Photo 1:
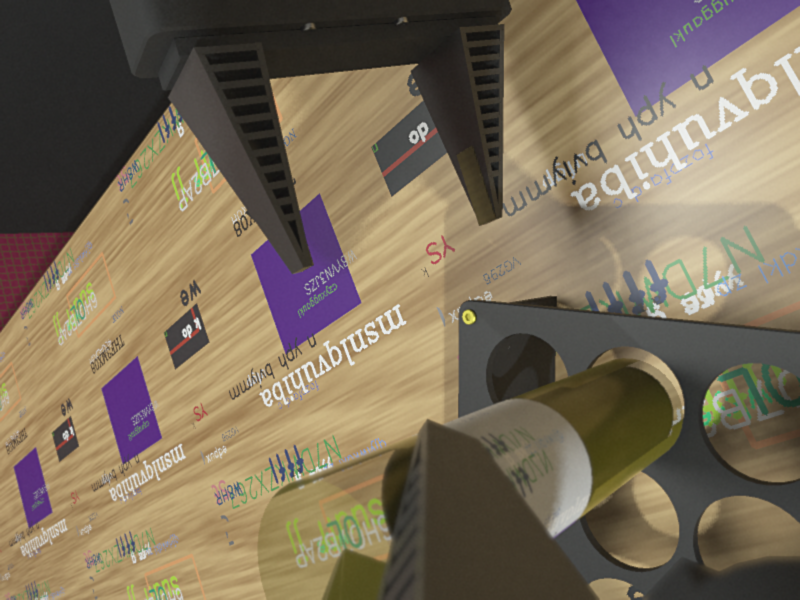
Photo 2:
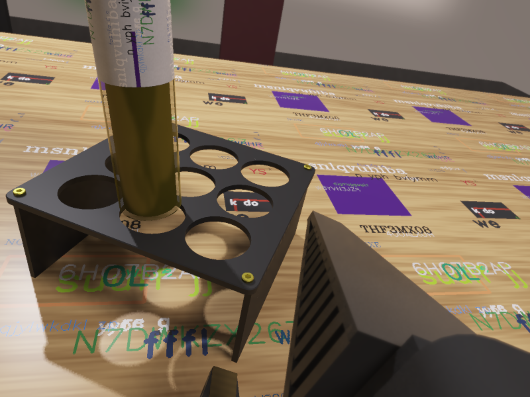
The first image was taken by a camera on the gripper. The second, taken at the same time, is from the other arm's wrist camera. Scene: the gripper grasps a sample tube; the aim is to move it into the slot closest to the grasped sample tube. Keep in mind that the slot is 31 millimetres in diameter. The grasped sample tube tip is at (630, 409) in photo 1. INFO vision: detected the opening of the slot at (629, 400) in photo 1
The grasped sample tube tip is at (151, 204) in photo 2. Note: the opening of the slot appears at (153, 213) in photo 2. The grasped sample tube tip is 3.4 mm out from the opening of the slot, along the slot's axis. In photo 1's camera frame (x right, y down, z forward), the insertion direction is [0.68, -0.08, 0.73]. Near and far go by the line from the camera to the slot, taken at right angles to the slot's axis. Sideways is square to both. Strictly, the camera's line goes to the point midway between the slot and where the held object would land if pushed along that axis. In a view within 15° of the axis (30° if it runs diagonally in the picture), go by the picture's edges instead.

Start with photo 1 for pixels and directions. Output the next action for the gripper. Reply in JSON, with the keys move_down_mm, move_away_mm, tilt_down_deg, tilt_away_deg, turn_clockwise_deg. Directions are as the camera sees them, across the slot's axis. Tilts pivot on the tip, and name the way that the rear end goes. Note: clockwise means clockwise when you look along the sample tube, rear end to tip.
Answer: {"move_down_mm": -2.2, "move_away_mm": 1.0, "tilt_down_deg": -2, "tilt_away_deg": 5, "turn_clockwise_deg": 0}
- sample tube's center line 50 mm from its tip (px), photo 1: (551, 453)
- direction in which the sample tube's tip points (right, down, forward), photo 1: [0.61, -0.07, 0.79]
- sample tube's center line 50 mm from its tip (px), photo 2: (140, 104)
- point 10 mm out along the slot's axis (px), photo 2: (153, 196)
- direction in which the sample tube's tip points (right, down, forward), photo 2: [-0.07, 0.84, 0.54]
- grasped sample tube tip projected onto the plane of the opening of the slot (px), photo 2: (151, 210)
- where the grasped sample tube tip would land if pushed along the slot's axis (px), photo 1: (636, 406)

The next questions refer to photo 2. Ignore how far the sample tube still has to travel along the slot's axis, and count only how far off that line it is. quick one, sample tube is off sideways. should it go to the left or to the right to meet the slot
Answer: to the right
